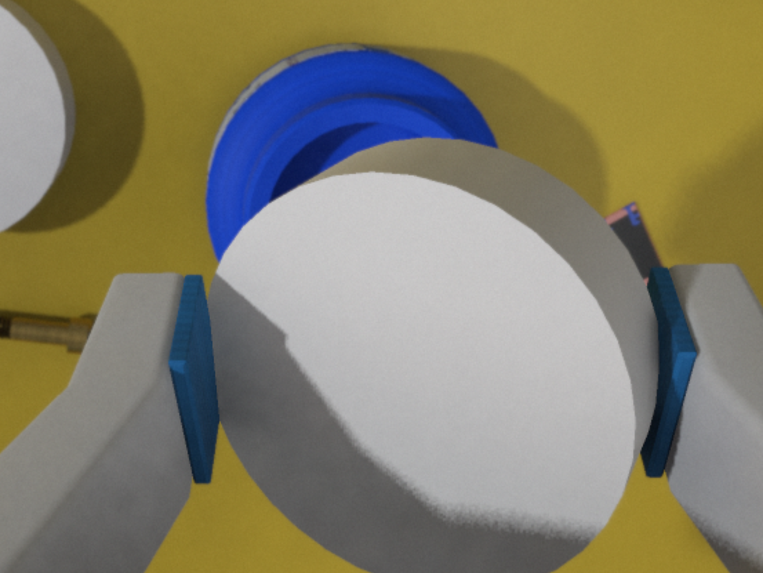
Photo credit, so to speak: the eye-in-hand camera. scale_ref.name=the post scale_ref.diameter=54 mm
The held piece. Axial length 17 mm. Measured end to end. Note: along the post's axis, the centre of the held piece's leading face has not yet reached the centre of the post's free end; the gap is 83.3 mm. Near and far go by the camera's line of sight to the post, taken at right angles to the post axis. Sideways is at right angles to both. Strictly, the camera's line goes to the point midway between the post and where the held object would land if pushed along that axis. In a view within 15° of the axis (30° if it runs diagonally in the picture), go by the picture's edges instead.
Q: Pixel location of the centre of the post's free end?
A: [368, 225]
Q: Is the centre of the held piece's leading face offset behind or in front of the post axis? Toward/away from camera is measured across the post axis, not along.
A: in front
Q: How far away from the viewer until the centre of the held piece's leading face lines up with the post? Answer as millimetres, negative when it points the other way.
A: 3.2
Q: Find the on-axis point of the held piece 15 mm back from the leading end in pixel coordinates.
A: [405, 392]
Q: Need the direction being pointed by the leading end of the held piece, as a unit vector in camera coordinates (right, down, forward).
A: [0.42, -0.40, 0.82]
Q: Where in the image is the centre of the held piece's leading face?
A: [447, 344]
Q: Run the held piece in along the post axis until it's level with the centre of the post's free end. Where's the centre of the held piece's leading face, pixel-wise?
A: [369, 208]
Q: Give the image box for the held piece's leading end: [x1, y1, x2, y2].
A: [265, 137, 661, 522]
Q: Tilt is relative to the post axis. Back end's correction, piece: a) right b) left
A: a
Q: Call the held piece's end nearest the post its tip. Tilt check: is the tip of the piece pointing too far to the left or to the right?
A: right
